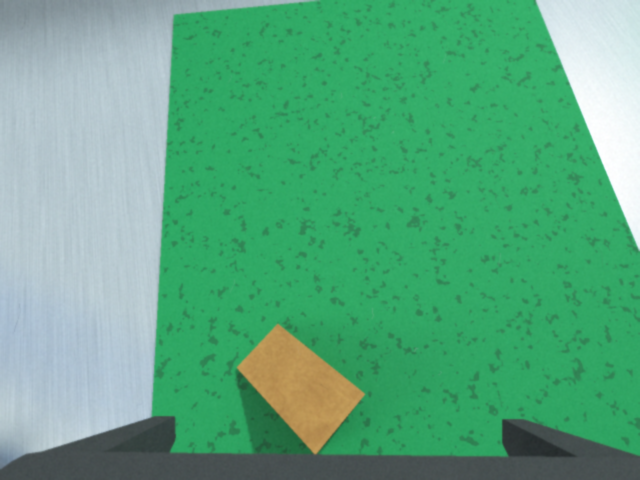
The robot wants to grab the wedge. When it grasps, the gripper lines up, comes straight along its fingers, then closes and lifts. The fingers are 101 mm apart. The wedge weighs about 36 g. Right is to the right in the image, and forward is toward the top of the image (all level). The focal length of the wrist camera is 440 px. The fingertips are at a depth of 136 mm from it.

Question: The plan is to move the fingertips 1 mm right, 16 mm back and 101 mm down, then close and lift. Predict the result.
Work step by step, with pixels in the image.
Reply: Open fingertips: (240, 462) and (440, 465)
Their height above the table: 19 mm
Way in: clear.
Between the pads: nothing. They close 2 mm to the side of it.
Answer: The fingers miss it, and close on air.

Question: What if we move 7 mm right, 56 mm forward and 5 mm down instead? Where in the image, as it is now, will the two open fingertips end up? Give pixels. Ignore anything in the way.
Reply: (218, 266) and (491, 264)

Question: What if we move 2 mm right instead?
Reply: (182, 427) and (509, 430)

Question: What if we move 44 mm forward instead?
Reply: (191, 293) and (481, 292)
